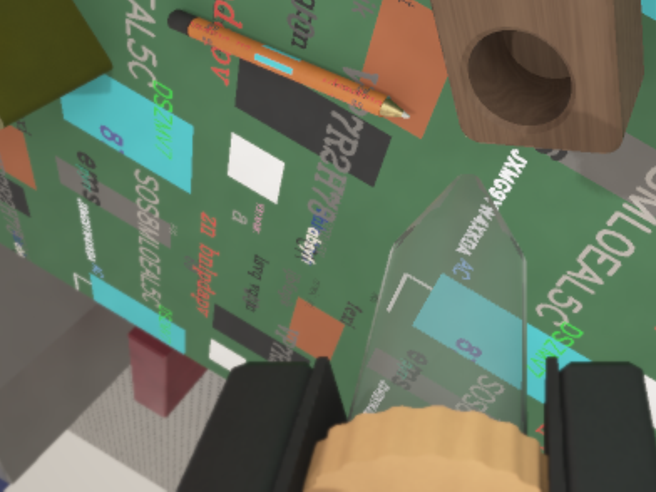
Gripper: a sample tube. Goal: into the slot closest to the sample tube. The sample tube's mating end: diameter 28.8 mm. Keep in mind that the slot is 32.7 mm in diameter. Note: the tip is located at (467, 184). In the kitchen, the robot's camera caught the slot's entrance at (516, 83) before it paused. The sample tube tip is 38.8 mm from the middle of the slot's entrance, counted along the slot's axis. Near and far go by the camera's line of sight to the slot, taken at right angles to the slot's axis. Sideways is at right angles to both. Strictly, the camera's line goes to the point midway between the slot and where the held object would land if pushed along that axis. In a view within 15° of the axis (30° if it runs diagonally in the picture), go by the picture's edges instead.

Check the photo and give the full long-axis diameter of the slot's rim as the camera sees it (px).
111
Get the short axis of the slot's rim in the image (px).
88
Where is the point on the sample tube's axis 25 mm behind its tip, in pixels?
(458, 264)
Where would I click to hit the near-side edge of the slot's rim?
(541, 43)
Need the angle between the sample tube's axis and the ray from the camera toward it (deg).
42
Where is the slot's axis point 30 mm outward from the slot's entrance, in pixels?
(476, 142)
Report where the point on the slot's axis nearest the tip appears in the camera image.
(462, 163)
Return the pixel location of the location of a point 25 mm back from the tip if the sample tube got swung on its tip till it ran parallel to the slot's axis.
(420, 259)
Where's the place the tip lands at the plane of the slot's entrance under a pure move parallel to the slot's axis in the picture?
(519, 102)
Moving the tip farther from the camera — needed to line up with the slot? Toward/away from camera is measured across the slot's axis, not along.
No
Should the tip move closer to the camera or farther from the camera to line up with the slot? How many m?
0.0053 m closer
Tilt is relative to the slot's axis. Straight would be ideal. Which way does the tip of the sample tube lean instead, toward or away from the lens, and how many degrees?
Away from the lens, 10°
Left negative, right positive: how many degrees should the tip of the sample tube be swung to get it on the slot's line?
17°
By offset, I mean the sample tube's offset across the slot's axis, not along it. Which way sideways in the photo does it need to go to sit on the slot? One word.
left
